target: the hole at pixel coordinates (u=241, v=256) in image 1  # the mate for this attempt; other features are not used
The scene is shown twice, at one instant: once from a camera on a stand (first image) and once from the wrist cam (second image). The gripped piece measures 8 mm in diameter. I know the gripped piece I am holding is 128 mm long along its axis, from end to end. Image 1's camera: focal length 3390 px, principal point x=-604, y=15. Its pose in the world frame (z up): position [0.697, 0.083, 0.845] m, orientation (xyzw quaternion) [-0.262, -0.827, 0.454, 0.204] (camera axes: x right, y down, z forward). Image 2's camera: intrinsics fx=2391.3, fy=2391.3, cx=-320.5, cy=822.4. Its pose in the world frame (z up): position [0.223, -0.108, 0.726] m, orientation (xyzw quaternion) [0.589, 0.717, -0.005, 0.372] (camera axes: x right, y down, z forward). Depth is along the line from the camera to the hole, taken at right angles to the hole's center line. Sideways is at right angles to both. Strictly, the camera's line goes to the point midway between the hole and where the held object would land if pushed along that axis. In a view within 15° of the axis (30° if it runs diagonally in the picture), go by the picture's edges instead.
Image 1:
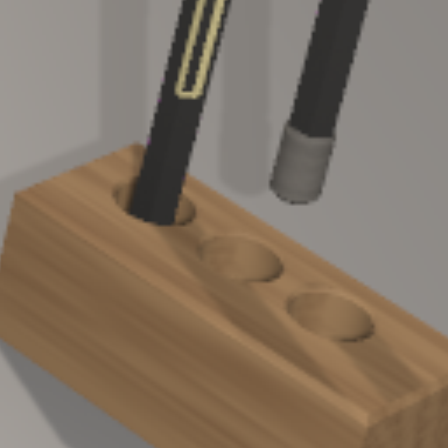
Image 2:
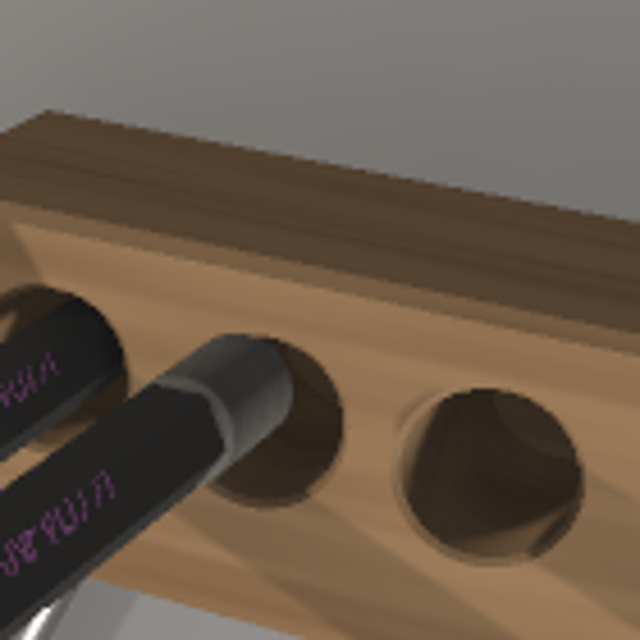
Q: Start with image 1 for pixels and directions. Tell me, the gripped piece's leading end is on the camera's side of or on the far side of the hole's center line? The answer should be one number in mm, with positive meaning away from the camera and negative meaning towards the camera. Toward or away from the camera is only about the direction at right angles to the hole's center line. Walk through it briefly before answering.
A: Image 1: leading end at x=293, y=194, hole at x=241, y=256
Image 2: leading end at x=243, y=383, hole at x=257, y=421
Let g be the gap along the axis, d the offset away from image 1's camera, and s the offset to the right in image 1
s ≈ 5.1 mm
In image 1 it looks 11.5 mm out along the axis: 0.85 g + 0.52 d = 11.5
In image 2 it looks -2.8 mm across the axis (down is positive): -0.93 d + 0.36 s = -2.8
Solving: g = 10.5 mm, d = 5.0 mm
Answer: +5.0
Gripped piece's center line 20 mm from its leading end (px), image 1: x=322, y=85
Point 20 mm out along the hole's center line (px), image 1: x=270, y=149
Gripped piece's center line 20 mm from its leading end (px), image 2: x=128, y=470
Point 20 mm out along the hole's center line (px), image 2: x=155, y=508
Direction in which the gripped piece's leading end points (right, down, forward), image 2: [0.55, -0.42, 0.72]
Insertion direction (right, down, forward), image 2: [0.54, -0.43, 0.72]
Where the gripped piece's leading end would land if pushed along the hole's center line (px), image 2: x=294, y=341
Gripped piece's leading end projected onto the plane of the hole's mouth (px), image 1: x=278, y=249
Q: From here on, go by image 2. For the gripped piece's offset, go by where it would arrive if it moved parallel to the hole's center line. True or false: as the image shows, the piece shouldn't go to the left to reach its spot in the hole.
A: False
